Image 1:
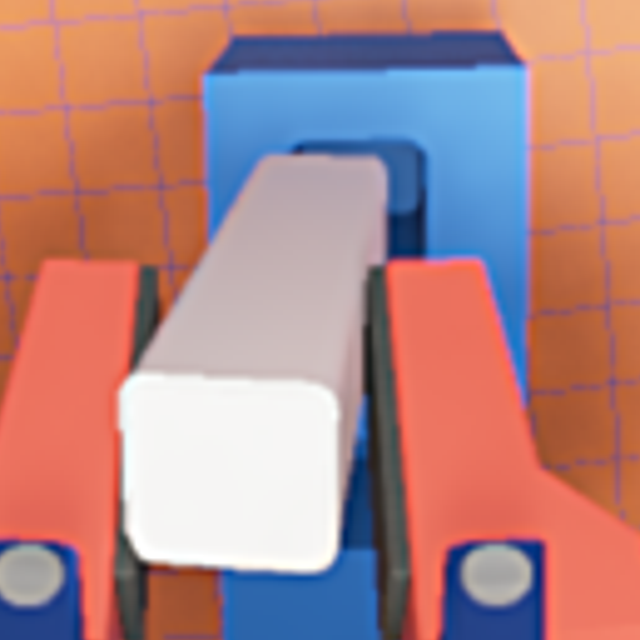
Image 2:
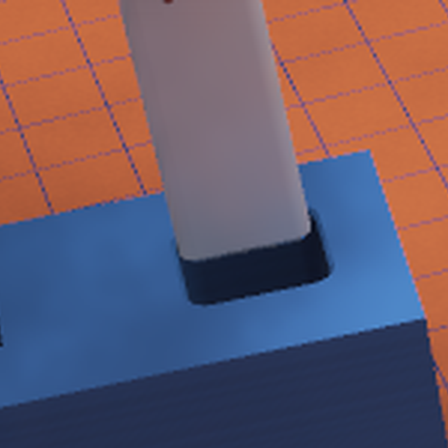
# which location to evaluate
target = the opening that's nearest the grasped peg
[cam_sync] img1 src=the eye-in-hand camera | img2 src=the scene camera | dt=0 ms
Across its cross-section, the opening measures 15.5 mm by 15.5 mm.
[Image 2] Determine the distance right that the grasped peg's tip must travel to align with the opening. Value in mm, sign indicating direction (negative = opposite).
0
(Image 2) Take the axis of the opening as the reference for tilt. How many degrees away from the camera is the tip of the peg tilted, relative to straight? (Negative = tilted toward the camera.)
-3°
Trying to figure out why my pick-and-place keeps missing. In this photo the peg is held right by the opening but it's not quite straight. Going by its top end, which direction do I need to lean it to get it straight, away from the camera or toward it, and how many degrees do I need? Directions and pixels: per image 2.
Toward the camera, 3°
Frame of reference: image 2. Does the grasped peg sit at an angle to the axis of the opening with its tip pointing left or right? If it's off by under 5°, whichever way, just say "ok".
ok
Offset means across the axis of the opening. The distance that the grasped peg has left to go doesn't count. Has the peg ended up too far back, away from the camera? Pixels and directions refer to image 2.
Yes
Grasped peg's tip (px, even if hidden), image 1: [321, 216]
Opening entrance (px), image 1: [356, 210]
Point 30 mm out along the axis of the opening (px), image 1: [350, 291]
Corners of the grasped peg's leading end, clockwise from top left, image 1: [263, 159], [379, 161], [378, 272], [264, 269]
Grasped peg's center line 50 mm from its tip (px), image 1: [260, 389]
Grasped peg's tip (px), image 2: [241, 223]
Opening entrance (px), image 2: [251, 254]
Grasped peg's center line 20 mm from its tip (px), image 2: [202, 56]
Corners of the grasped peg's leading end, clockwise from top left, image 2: [177, 208], [293, 184], [306, 239], [188, 264]
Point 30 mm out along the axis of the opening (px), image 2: [199, 5]
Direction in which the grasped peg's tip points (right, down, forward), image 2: [0.12, 0.77, 0.63]
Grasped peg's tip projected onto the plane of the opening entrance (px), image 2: [244, 237]
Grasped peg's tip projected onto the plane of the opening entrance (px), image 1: [322, 212]
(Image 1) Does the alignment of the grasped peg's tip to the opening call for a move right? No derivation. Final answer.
Yes
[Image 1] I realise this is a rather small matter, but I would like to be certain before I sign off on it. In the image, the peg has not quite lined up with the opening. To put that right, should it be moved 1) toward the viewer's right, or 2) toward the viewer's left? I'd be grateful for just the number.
1
